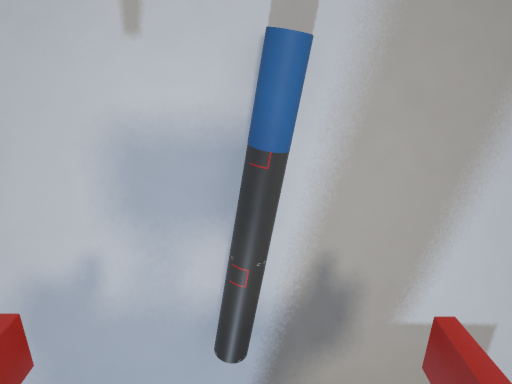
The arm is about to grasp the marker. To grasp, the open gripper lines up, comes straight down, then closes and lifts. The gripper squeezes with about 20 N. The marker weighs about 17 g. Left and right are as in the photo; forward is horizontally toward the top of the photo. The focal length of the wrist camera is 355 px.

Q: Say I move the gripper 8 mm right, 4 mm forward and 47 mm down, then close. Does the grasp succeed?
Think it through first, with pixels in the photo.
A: Open fingertips: [125, 233] and [394, 236]
Their height above the table: 25 mm
Way in: clear.
Between the pads: nothing. They close 9 mm short of it.
Answer: No
